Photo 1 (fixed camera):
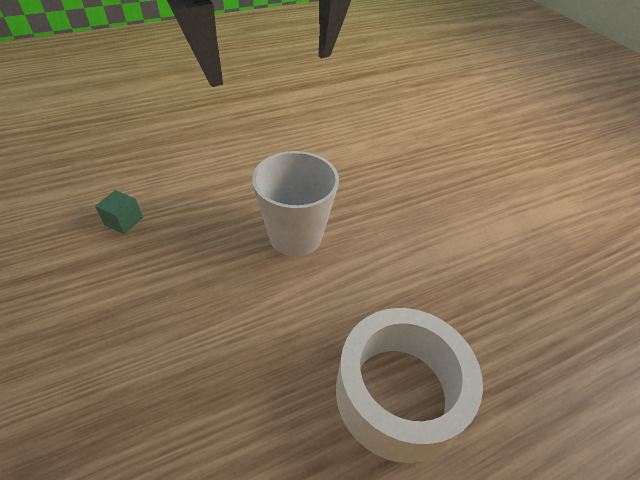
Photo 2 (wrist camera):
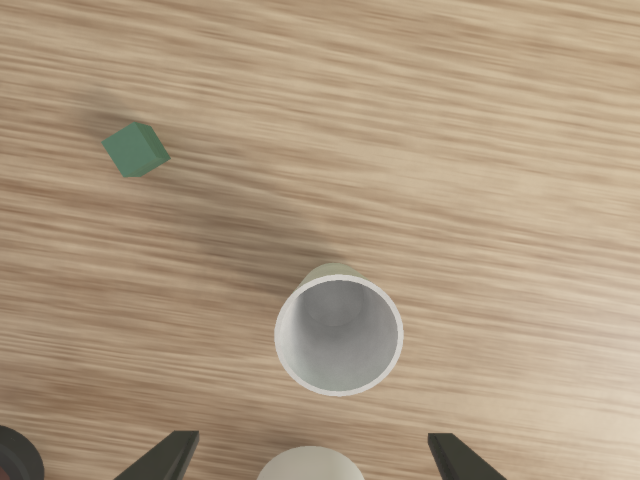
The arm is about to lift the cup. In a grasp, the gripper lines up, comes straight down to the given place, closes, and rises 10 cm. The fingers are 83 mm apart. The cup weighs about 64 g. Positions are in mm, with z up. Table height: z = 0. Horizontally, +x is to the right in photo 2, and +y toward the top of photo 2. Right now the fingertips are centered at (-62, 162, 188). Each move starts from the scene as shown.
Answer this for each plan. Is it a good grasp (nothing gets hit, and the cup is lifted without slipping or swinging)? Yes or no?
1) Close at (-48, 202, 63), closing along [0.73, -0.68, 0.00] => No
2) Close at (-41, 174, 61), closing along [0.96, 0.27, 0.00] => No
